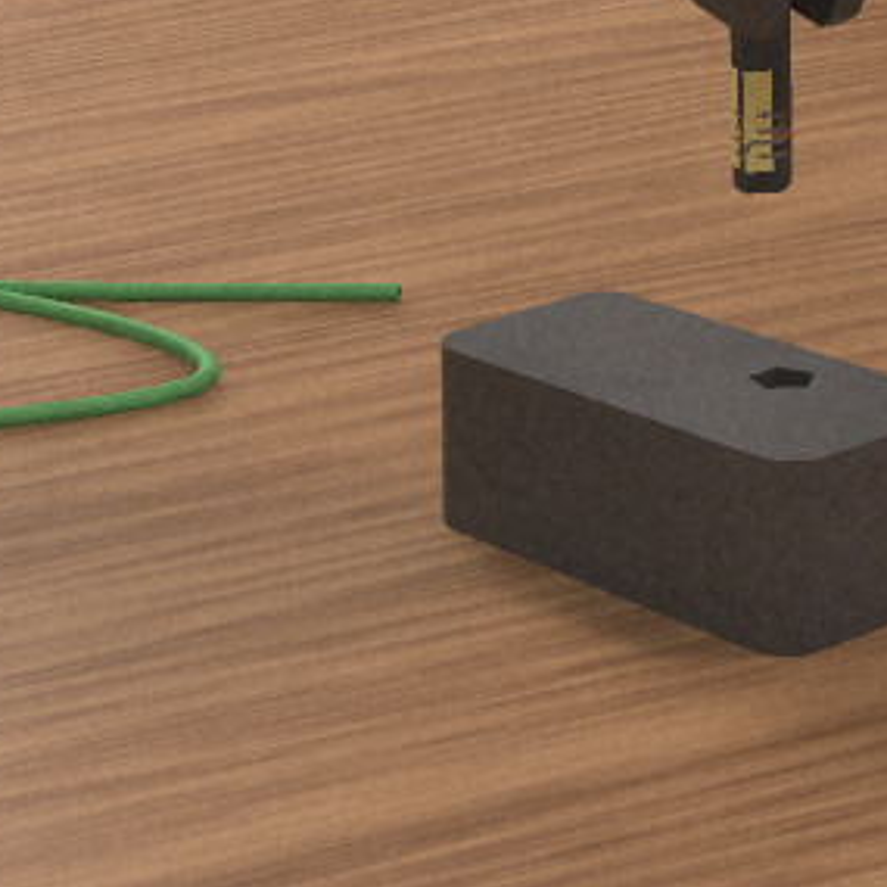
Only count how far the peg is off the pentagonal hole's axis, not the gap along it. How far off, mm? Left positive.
3.3 mm
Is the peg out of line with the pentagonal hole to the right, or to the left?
left
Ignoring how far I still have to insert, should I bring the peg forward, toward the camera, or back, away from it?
I should bring it back.
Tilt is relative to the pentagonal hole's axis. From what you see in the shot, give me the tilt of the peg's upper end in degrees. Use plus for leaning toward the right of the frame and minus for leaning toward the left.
-3°
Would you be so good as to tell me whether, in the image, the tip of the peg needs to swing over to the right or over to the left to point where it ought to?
It needs to swing 3° over to the left.
